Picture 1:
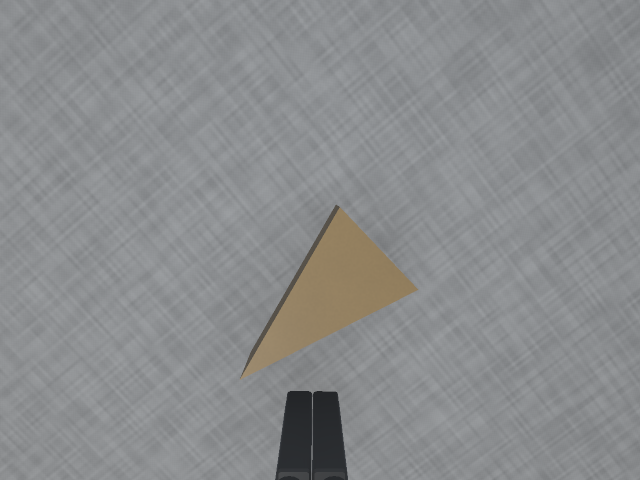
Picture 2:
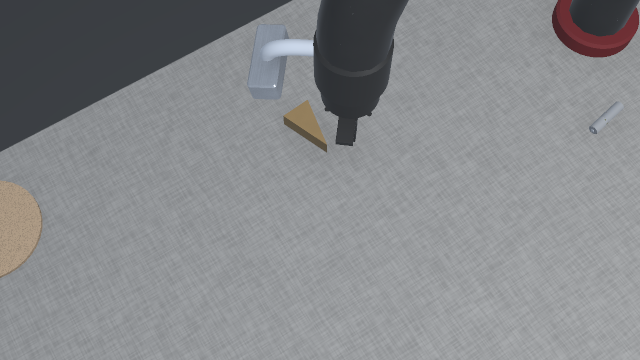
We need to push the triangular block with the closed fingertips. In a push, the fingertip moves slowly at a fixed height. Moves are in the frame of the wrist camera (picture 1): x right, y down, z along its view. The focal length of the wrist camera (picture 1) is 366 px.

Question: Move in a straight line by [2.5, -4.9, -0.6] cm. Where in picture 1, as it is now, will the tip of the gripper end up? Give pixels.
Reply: [394, 266]

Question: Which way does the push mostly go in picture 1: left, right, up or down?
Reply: up

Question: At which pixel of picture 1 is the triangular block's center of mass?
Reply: [330, 285]

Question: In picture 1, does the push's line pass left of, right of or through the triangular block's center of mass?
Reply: Right of it

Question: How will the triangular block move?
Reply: It slides, and turns counterclockwise by about 20° (seen from above).
